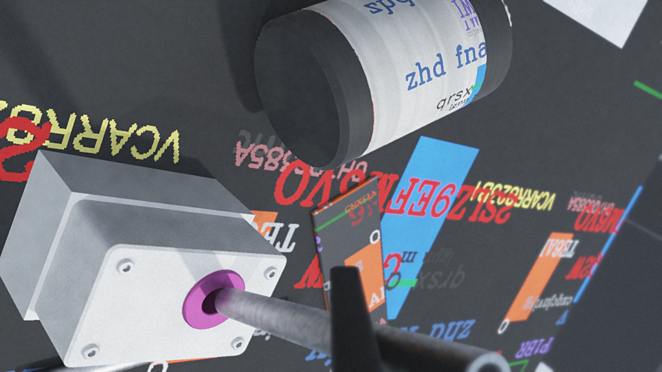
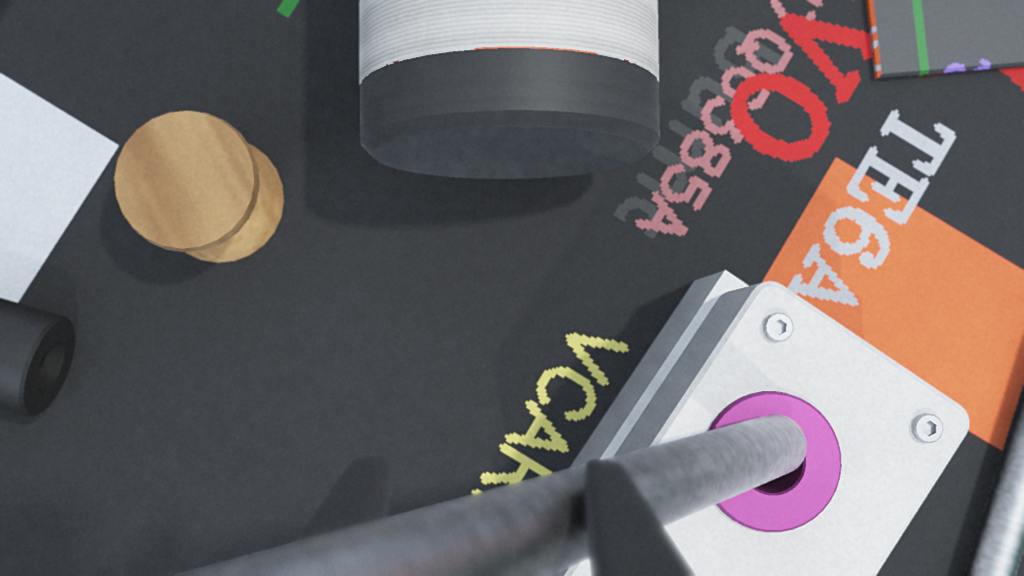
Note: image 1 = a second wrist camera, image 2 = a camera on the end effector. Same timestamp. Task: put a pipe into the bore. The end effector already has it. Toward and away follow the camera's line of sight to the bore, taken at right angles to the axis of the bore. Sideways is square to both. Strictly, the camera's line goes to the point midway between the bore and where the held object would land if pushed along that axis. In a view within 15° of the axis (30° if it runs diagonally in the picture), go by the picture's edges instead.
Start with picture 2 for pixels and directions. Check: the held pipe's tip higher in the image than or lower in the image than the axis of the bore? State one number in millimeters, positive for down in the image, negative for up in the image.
-2
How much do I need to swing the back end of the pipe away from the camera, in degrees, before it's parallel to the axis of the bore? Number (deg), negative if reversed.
32
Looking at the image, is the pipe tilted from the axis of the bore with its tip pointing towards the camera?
no
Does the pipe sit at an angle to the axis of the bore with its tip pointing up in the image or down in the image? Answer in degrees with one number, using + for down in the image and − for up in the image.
-13
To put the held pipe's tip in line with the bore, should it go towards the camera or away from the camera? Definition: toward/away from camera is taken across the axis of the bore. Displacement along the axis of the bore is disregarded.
away
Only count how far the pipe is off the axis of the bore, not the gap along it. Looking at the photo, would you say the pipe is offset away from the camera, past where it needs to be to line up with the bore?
No
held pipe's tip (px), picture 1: [228, 301]
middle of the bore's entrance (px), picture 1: [216, 301]
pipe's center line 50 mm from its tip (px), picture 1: [304, 325]
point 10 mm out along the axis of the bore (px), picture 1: [234, 323]
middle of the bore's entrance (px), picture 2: [773, 462]
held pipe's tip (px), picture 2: [776, 444]
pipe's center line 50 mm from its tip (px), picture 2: [601, 505]
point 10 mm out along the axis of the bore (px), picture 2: [794, 470]
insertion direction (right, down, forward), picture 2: [-0.02, 0.06, 1.00]
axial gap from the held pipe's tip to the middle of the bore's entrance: 2 mm
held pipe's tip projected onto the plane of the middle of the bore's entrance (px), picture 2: [771, 442]
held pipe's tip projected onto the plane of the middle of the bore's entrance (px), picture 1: [224, 296]
